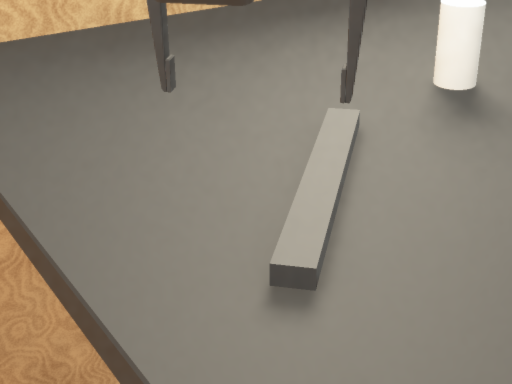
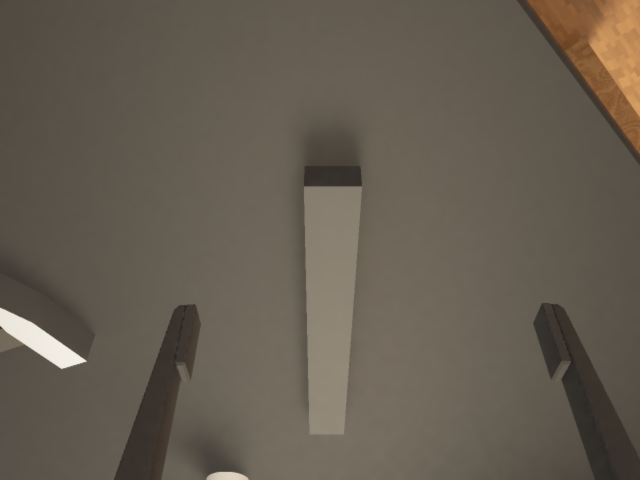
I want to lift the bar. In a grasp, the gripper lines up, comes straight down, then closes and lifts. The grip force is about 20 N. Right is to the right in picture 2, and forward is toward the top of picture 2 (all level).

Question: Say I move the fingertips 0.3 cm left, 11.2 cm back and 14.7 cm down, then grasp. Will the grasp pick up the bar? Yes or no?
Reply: Yes

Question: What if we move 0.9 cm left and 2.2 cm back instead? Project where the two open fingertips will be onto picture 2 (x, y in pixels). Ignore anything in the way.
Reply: (176, 367) and (476, 367)

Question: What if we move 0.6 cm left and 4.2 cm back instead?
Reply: (201, 404) and (474, 404)
